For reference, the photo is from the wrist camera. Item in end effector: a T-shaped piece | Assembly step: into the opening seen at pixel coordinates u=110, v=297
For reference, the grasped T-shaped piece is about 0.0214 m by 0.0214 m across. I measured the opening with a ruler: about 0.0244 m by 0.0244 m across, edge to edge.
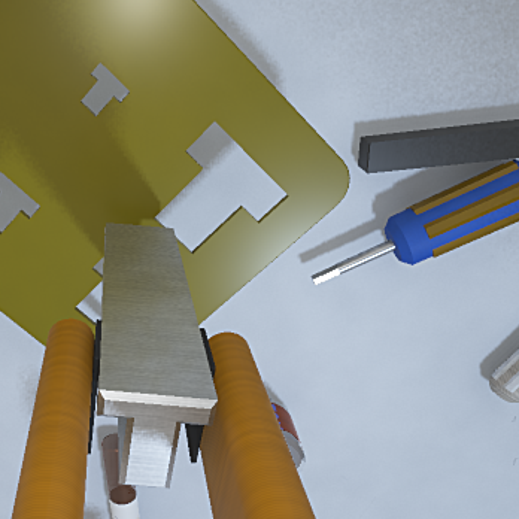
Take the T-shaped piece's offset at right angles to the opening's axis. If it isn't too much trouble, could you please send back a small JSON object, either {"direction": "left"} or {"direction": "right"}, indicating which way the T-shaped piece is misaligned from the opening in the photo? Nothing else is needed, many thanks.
{"direction": "right"}
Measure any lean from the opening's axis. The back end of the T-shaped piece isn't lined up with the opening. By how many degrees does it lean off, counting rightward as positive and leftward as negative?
+1.8°
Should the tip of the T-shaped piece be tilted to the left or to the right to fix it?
The tip should be tilted to the right.
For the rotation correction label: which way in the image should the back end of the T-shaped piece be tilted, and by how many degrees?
Left, 1.8°
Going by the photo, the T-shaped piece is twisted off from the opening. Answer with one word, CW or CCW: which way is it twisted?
CCW
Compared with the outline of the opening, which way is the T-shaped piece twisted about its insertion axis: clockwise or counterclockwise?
It's twisted counterclockwise.
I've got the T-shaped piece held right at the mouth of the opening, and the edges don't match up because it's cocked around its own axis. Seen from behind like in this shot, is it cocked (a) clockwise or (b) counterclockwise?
b
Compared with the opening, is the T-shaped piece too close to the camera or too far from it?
Too close
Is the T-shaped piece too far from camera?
No
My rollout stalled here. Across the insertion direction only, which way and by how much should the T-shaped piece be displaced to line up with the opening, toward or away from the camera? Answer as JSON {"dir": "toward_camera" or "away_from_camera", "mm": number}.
{"dir": "away_from_camera", "mm": 20}
